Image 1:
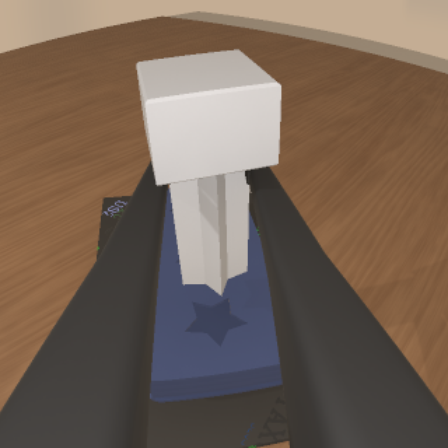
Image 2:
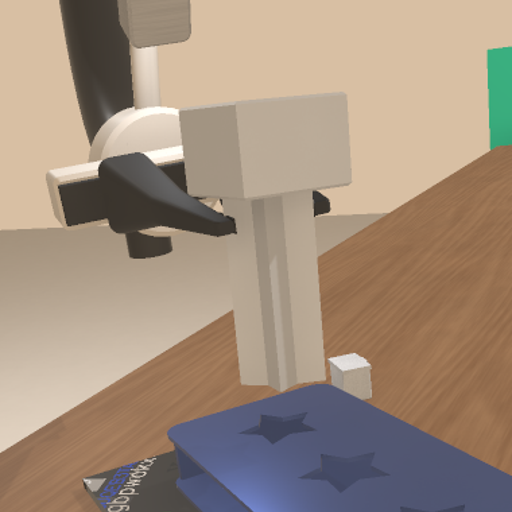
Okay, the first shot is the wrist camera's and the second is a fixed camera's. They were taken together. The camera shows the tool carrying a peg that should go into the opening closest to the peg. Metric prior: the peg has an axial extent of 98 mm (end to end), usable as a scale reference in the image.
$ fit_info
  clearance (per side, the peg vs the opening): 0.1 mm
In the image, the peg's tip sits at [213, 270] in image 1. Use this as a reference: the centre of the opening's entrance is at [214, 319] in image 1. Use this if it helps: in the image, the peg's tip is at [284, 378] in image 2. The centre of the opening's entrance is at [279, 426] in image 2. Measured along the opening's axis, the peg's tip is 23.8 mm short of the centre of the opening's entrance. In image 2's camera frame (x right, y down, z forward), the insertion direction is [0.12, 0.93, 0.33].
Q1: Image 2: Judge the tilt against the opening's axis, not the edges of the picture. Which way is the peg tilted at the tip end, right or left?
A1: Left

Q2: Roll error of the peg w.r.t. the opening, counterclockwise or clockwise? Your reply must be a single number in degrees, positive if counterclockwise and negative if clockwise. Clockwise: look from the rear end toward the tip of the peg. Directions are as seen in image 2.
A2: 4

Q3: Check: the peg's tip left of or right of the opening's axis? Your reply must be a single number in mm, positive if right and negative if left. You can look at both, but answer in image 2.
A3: 4.3

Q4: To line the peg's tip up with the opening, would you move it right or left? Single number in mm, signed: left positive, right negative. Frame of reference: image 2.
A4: 4.3

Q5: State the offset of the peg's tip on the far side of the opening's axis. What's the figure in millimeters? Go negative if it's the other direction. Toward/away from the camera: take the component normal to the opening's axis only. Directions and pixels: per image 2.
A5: -11.5

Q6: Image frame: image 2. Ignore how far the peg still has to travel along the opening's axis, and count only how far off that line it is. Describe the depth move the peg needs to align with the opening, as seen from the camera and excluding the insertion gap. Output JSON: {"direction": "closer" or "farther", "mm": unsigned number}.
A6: {"direction": "farther", "mm": 11.5}

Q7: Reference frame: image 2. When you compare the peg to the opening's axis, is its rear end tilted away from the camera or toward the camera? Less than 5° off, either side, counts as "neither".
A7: neither

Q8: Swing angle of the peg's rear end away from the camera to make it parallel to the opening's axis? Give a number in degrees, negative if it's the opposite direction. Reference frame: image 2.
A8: -2
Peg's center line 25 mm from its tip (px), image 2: [278, 312]
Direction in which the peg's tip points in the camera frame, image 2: [0.09, 0.95, 0.30]
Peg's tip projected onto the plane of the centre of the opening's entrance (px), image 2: [291, 437]
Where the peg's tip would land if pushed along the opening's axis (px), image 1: [212, 301]

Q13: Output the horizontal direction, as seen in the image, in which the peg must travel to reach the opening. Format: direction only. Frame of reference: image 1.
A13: right

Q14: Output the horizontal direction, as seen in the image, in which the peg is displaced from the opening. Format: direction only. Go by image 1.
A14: left

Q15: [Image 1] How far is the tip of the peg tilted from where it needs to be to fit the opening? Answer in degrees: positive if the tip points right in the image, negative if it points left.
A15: +2°
